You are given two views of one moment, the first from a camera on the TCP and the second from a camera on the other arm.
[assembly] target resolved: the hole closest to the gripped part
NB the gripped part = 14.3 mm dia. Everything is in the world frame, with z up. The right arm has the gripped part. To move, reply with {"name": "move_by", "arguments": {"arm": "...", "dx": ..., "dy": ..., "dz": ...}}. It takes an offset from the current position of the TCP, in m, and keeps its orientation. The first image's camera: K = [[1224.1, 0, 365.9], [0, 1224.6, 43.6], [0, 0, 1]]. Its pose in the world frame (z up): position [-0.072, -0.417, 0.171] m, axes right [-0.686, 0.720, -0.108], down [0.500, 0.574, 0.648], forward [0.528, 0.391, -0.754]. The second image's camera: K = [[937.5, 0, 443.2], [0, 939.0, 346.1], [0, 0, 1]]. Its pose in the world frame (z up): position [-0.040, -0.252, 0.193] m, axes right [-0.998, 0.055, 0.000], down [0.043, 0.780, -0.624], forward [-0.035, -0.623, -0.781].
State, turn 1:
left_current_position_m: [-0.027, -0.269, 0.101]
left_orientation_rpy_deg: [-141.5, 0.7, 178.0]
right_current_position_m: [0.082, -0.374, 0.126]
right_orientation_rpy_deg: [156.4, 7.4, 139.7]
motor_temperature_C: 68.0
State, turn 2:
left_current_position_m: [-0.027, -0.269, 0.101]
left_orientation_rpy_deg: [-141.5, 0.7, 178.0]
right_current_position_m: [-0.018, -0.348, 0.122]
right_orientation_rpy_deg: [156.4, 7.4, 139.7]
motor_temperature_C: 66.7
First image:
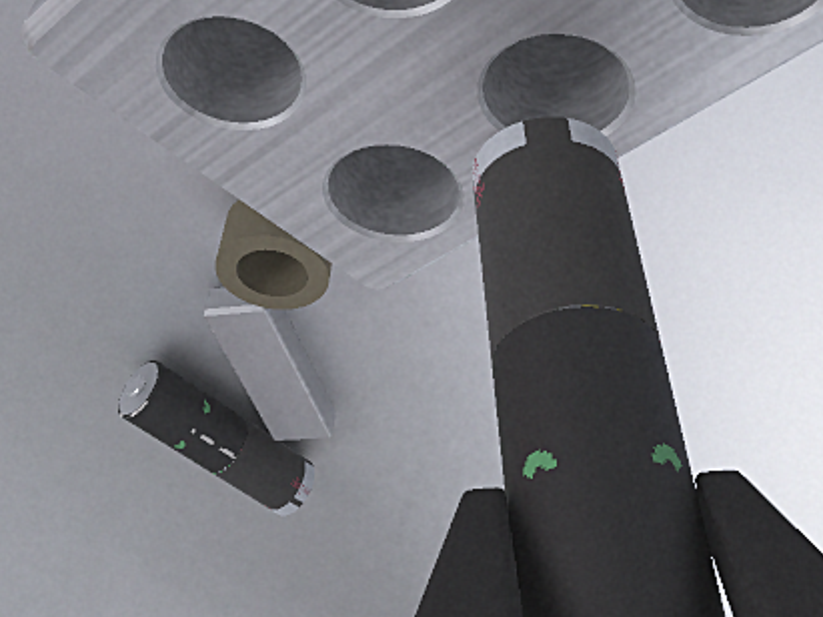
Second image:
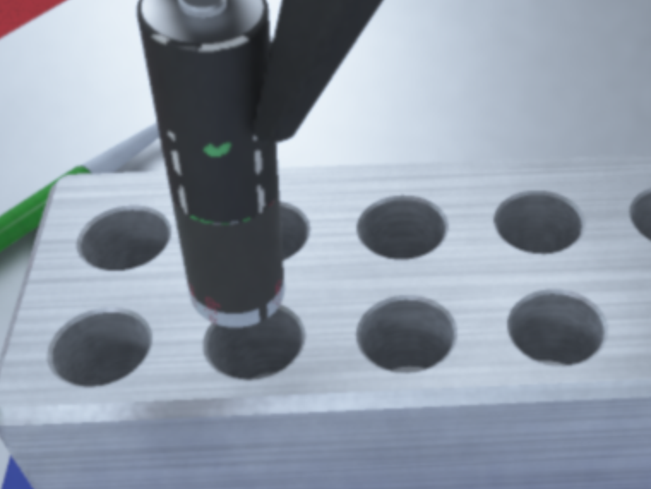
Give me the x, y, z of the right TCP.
[-0.018, -0.348, 0.122]

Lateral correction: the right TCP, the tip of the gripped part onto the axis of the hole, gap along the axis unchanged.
{"name": "move_by", "arguments": {"arm": "right", "dx": -0.001, "dy": 0.001, "dz": 0.000}}

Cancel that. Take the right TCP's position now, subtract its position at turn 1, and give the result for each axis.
[-0.100, 0.026, -0.004]

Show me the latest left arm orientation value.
[-141.5, 0.7, 178.0]

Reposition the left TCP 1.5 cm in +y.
{"name": "move_by", "arguments": {"arm": "left", "dx": 0.000, "dy": 0.015, "dz": 0.000}}
